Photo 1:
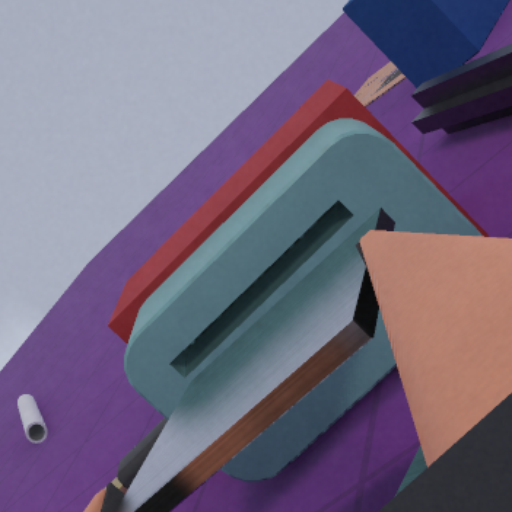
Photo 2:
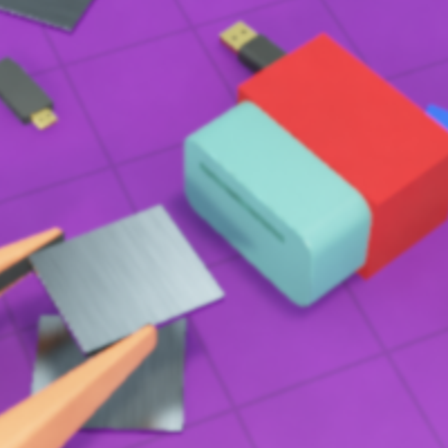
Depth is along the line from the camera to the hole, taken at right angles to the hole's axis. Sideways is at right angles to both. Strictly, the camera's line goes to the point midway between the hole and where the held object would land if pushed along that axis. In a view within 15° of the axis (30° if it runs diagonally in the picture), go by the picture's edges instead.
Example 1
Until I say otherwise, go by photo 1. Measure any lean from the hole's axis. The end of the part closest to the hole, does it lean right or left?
It leans right.

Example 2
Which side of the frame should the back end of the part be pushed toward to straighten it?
Right

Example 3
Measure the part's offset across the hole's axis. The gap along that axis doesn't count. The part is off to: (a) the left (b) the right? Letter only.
b

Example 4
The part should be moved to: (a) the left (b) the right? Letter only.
a

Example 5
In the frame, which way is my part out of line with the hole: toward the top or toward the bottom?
top

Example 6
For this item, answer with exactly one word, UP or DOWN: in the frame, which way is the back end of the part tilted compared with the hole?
DOWN

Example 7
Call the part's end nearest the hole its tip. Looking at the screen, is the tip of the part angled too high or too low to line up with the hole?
Too high

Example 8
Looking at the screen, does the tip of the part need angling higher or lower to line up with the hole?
Lower
